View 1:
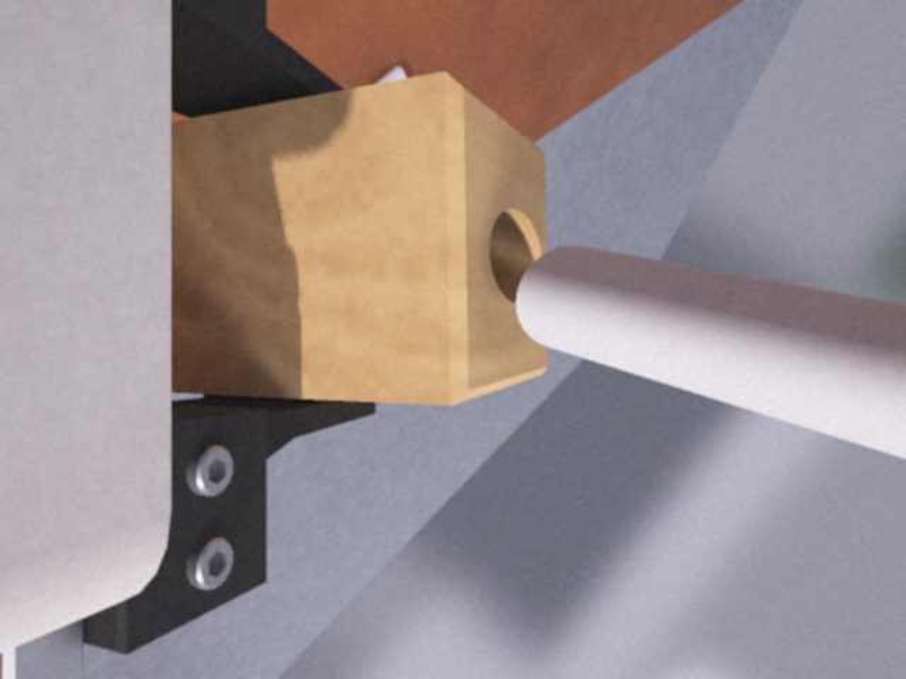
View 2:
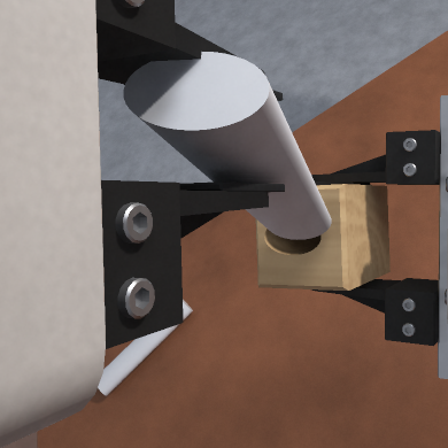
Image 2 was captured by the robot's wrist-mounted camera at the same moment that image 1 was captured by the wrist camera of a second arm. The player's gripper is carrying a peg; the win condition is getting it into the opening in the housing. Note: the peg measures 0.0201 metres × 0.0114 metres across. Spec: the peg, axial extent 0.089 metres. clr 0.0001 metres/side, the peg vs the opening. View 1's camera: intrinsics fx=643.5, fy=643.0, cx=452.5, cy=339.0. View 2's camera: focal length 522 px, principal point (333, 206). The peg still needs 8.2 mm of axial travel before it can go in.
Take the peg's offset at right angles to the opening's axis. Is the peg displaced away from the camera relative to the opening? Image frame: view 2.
No
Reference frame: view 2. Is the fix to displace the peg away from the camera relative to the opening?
Yes
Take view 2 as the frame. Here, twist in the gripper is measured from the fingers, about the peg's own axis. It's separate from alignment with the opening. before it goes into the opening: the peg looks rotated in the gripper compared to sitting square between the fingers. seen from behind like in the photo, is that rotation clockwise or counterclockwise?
clockwise
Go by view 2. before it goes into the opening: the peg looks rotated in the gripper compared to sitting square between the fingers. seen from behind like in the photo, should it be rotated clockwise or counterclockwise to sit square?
counterclockwise
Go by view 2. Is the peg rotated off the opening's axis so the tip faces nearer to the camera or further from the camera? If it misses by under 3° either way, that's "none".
further
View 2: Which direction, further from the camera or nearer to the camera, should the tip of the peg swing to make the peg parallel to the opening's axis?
nearer
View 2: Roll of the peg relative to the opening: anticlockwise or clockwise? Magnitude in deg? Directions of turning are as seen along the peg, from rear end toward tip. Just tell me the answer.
1° clockwise
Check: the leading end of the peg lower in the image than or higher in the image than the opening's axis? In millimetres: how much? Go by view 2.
4.6 mm higher
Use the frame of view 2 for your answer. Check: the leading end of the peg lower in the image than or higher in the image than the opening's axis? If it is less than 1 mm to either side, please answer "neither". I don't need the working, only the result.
higher
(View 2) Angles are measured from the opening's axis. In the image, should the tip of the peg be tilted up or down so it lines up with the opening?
up
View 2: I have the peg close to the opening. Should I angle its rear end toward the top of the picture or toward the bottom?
Bottom
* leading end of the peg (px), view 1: (571, 297)
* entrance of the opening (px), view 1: (518, 257)
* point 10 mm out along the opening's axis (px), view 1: (600, 252)
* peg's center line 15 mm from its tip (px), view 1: (705, 330)
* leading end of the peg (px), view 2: (297, 220)
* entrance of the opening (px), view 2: (292, 236)
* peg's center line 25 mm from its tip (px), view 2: (282, 201)
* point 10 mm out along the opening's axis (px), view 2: (276, 239)
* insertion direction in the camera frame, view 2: [0.40, -0.02, 0.92]
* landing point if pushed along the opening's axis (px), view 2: (309, 219)
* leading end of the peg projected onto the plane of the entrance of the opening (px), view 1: (501, 299)
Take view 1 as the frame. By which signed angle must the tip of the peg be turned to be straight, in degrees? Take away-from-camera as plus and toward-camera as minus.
-19°
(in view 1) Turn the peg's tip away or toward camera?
toward
